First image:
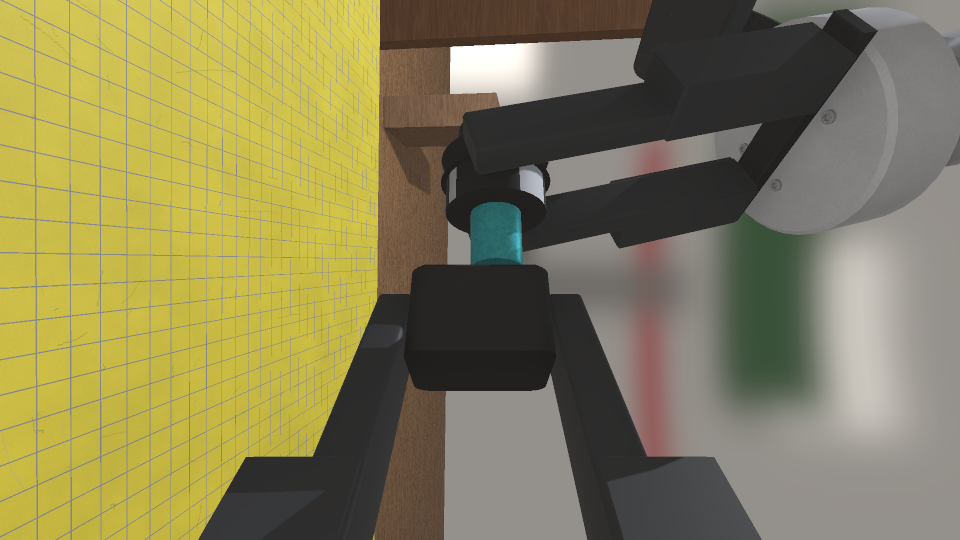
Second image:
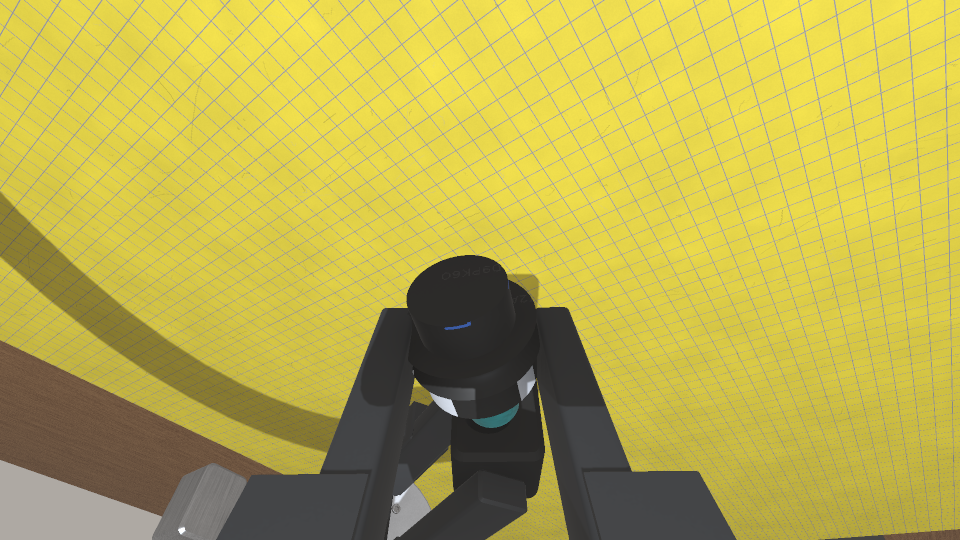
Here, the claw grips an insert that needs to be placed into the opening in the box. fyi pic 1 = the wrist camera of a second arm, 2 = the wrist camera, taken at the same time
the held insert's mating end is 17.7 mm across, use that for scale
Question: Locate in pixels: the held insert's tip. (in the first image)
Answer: (496, 268)

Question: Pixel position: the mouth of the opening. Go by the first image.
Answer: (488, 283)

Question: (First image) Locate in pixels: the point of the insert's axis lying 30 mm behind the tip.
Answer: (495, 191)

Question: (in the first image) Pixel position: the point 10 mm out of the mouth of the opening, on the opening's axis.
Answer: (488, 257)

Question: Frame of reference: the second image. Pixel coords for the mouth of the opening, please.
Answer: (488, 410)

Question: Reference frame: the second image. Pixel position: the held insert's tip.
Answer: (493, 405)

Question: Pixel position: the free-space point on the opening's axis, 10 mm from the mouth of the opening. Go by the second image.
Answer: (488, 393)

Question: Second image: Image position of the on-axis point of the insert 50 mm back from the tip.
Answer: (460, 300)

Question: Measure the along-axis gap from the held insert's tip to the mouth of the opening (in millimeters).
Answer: 7.1 mm

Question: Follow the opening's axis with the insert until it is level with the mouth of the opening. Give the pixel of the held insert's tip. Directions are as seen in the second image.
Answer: (493, 417)

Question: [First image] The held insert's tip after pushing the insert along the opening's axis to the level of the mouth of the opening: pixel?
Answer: (497, 286)

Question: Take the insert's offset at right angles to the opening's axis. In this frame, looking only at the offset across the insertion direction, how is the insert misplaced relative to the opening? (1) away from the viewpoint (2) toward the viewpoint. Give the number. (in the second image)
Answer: 2

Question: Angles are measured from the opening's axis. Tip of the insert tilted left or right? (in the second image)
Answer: Right

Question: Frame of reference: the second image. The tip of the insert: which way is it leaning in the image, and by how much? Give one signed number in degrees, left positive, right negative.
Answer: -12°

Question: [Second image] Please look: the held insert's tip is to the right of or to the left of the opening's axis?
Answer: Right

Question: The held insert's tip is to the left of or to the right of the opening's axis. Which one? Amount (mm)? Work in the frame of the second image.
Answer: Right, 2.0 mm

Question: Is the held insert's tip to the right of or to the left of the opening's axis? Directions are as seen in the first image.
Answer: Right

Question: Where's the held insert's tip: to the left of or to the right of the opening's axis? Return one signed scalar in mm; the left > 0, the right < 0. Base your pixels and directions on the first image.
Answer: -2.6
